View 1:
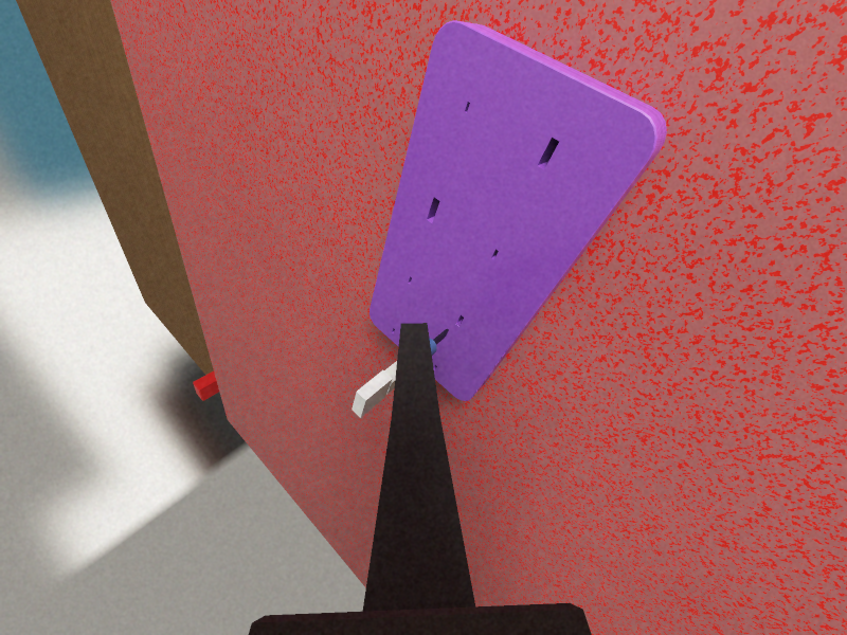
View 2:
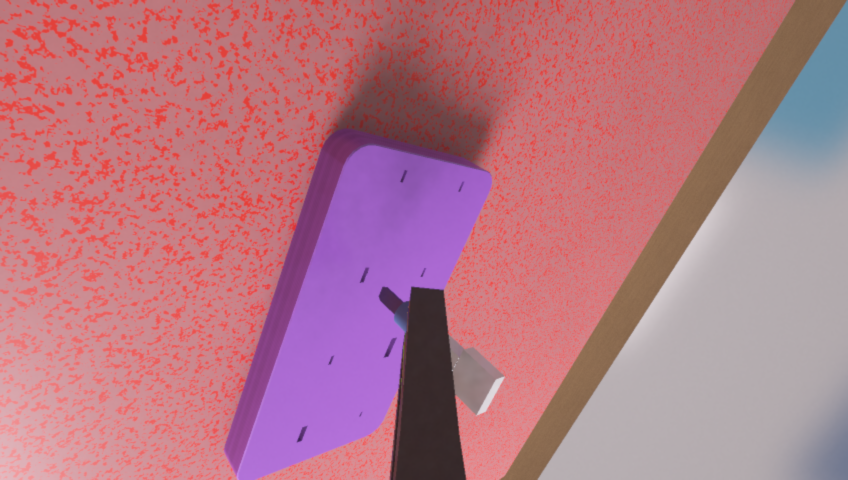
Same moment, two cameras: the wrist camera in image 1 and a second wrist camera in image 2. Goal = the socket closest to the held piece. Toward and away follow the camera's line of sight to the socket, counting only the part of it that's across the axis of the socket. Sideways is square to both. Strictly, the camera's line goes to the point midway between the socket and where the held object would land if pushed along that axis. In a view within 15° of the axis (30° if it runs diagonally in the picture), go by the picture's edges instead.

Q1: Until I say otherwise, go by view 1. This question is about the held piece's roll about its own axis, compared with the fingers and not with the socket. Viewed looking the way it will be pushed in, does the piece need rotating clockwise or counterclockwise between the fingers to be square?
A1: counterclockwise
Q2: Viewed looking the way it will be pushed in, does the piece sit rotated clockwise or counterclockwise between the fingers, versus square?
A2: clockwise
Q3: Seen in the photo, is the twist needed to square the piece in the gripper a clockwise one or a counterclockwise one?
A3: It's a counterclockwise twist.
